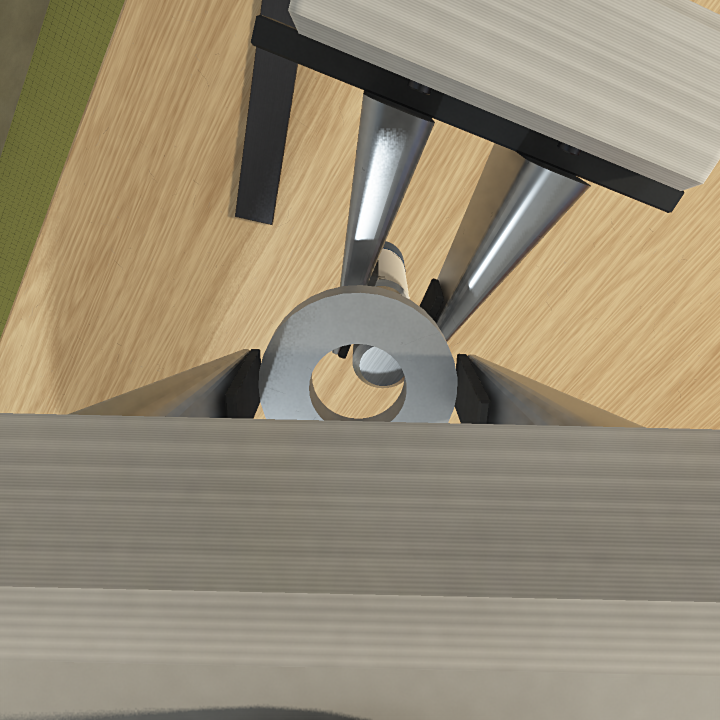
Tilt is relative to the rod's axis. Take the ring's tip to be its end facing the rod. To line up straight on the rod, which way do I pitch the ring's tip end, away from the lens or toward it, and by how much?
Toward the lens, 9°
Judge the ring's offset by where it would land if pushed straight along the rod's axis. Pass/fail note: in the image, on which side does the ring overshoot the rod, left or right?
Left
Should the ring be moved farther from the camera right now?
No
